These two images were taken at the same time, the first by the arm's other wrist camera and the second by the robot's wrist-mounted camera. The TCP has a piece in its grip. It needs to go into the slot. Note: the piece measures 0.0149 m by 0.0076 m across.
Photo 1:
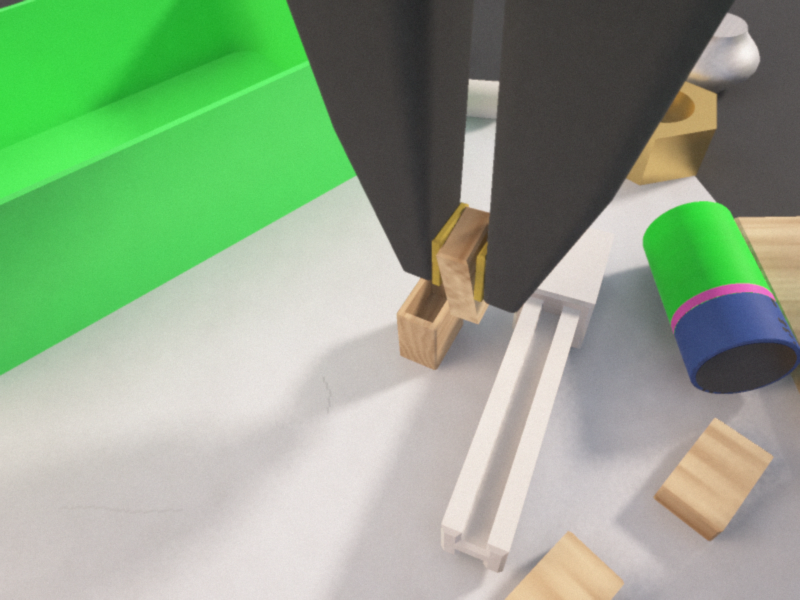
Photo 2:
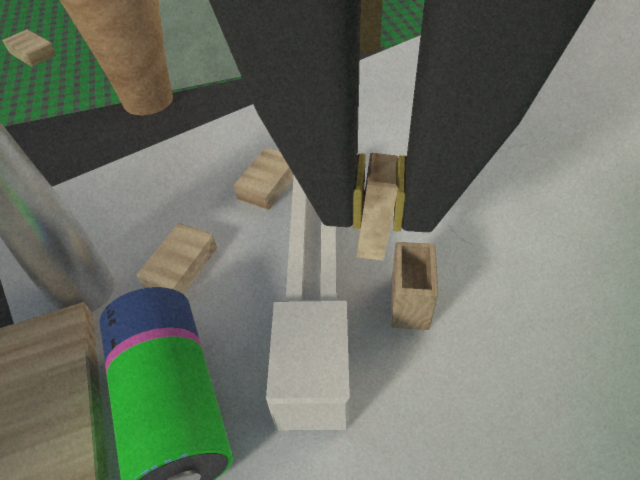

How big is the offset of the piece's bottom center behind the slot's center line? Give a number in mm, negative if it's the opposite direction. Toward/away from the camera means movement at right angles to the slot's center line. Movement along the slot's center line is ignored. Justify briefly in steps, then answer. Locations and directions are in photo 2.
Photo 2: bottom at [371, 243], slot at [416, 266]
Photo 1: bottom at [477, 297], slot at [431, 296]
Let g be the gap along the axis, d the offset away from photo 2's camera, and s the offset to the right in photo 2
s ≈ -13.8 mm
In photo 2 it looks 4.5 mm out along the axis: 0.61 g + 0.79 d + 0.06 s = 4.5
In photo 1 it looks -0.3 mm out along the axis: 0.64 g - 0.65 d + 0.41 s = -0.3
Solving: g = 8.5 mm, d = 0.2 mm
Final answer: +0.2
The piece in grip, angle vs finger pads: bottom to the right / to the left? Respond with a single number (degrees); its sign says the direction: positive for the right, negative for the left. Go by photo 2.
-5
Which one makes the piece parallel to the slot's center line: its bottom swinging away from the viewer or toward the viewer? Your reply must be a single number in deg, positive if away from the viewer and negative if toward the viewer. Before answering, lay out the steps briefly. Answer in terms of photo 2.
If it were straight, the piece would be seen about 40° from end-on
It's seen about 49° from end-on
Its upper end leans 49 - 40 = 9° away from the viewer, so its bottom points toward the viewer
Final answer: +9
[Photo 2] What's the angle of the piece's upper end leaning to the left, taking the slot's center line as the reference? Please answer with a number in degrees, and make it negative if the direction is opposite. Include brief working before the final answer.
Bottom at [371, 243]
20 mm back along its center line: [380, 186]
If it were straight, that would be at [373, 194]
The difference has a component of 5.4 px to the right
At about 3.84 px/mm, that's 5.4 / 3.84 = 1.4 mm
Its upper end leans asin(1.4 / 20) = 4° that way, so its bottom points to the left
Final answer: -4
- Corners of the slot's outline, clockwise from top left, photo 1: [430, 272], [458, 282], [432, 323], [404, 311]
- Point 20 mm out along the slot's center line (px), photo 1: [430, 245]
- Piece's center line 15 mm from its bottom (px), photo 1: [471, 262]
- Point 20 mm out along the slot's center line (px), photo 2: [423, 222]
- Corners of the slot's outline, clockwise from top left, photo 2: [401, 245], [429, 247], [431, 289], [401, 288]
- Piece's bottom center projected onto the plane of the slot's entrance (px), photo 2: [370, 261]
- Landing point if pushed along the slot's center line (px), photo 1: [475, 317]
